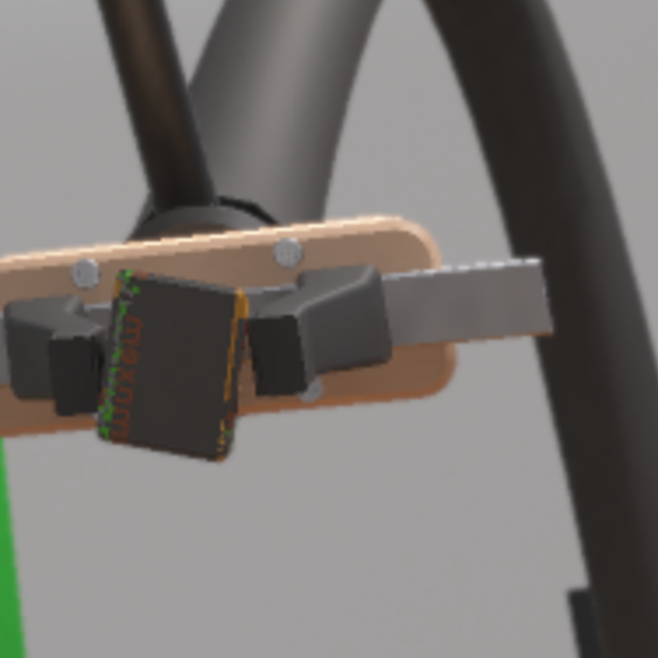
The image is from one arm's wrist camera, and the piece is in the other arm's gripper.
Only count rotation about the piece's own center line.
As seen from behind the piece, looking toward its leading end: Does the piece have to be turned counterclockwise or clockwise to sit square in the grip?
Clockwise
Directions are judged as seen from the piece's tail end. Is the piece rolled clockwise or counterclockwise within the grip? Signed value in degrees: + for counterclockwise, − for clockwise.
15
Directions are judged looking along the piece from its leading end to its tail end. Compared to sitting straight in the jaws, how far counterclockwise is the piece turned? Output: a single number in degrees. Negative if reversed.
-15
